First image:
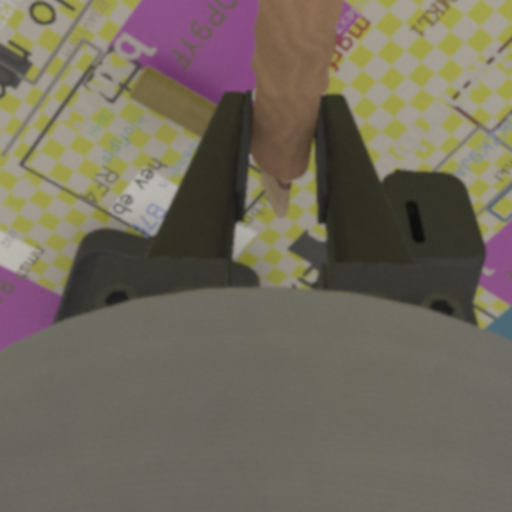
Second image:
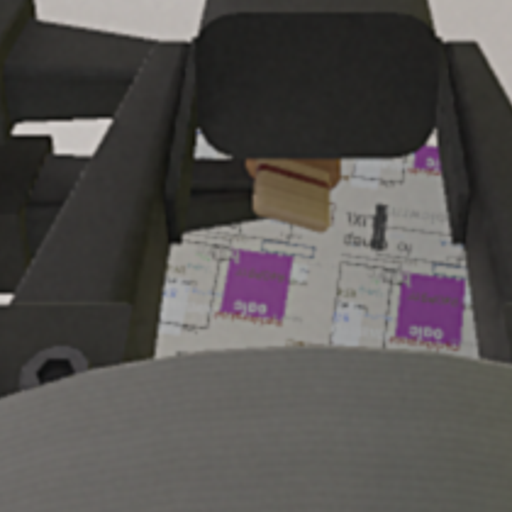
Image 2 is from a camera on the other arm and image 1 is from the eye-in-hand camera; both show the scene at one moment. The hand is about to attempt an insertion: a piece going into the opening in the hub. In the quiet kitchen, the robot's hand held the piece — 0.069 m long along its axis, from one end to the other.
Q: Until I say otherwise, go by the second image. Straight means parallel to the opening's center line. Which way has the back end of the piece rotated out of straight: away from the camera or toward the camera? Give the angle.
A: Toward the camera, 4.9°

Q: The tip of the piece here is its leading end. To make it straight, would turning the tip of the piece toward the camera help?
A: Yes

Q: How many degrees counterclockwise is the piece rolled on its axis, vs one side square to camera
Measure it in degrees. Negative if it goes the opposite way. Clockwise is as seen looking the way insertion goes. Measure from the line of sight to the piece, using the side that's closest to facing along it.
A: +18.3

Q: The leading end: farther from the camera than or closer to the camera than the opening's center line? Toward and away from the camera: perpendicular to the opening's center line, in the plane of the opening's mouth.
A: Farther

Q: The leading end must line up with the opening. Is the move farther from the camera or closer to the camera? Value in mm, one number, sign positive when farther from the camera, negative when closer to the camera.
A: -32

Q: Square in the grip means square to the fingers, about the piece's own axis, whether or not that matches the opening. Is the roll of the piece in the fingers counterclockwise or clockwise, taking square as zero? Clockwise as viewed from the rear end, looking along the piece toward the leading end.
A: Counterclockwise

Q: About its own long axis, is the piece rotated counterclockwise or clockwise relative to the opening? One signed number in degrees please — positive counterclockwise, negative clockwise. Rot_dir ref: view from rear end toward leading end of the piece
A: +20.7

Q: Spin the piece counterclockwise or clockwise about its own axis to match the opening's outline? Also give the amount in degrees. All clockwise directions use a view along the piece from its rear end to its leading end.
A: Clockwise, 20.7 deg

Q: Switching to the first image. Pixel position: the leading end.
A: (273,198)

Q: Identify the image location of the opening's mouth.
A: (415,221)

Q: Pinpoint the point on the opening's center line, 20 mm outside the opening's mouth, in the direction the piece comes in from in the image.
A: (427,151)

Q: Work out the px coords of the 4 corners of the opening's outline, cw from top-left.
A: (404,200), (417,200), (426,243), (412,242)

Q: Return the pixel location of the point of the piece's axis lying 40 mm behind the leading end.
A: (294,39)

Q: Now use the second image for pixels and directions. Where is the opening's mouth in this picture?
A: (294,59)

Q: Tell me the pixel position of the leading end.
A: (291,218)

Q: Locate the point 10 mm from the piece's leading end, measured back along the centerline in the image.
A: (293,178)

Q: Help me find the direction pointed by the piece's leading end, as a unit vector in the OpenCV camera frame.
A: [-0.01, 0.51, -0.86]

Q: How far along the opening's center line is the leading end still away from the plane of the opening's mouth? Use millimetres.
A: 7 mm

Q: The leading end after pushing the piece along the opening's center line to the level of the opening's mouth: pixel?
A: (290,244)

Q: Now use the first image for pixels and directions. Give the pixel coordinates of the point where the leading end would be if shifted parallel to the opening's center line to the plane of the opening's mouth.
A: (272,219)

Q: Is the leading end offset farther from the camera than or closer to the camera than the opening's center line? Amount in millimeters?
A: Closer, 5 mm

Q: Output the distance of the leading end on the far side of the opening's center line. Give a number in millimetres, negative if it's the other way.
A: -5
